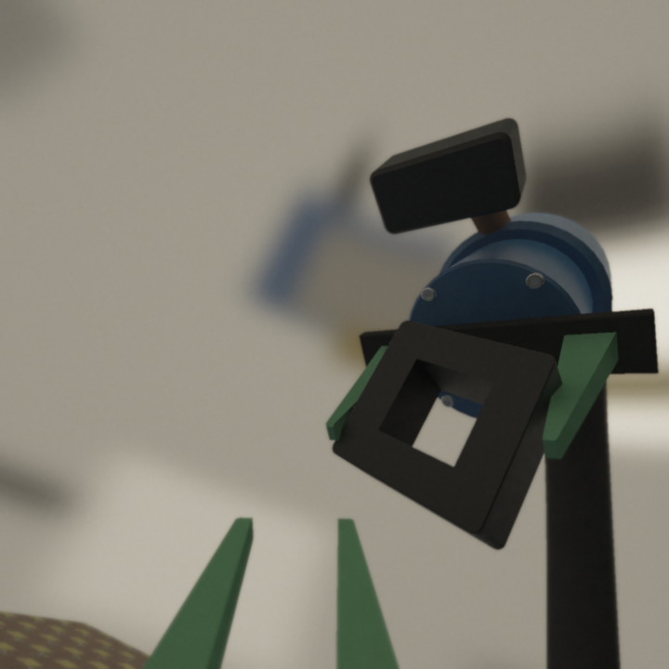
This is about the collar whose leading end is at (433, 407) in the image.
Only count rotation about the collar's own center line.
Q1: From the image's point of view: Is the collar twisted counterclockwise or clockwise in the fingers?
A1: Clockwise
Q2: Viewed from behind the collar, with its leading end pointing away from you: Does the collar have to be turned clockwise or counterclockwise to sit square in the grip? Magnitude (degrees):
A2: 20 deg clockwise
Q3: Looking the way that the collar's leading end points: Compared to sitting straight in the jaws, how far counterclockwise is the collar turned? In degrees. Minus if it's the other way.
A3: 20
